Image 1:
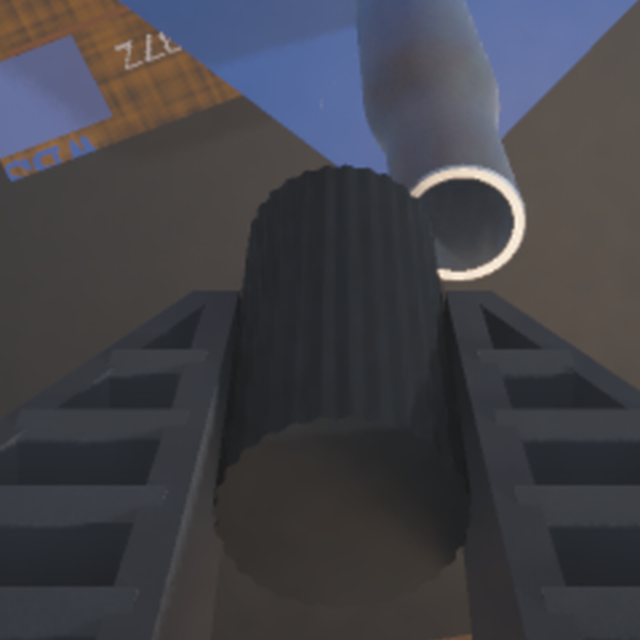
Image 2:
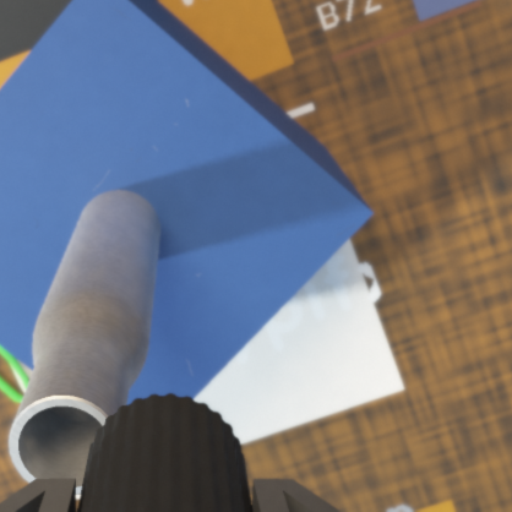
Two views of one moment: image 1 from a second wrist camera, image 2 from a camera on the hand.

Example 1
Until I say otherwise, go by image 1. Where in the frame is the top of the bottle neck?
[460, 225]
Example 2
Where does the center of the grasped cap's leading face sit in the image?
[341, 244]
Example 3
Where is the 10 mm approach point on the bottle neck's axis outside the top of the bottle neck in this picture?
[474, 282]
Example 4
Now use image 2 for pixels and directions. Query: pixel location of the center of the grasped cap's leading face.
[166, 467]
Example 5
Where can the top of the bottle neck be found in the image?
[64, 447]
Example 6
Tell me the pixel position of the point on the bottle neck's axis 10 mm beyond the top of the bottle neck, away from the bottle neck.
[51, 495]
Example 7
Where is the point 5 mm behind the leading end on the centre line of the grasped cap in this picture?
[165, 489]
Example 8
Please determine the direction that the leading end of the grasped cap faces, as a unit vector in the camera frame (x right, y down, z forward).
[0.01, -0.16, 0.99]
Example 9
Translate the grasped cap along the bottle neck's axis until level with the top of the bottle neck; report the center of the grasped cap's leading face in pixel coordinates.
[166, 451]
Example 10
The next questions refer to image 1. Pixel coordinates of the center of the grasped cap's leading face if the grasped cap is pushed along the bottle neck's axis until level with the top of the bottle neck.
[340, 224]
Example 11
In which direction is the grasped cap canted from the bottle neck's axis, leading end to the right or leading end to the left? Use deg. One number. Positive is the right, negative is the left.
1.4
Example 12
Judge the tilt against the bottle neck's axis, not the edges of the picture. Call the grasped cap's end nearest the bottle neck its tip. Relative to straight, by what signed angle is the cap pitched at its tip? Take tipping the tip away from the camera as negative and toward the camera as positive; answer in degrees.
+3.9°
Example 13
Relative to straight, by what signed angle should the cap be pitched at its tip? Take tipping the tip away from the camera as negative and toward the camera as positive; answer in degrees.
-3.9°
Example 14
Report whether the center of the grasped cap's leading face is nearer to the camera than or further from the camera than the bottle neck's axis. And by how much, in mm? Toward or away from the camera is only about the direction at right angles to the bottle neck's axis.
2.0 mm nearer
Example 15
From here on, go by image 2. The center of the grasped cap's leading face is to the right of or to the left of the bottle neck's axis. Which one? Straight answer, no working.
Right
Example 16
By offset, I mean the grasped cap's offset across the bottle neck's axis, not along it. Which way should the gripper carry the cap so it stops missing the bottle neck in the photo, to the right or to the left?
It should carry it to the left.
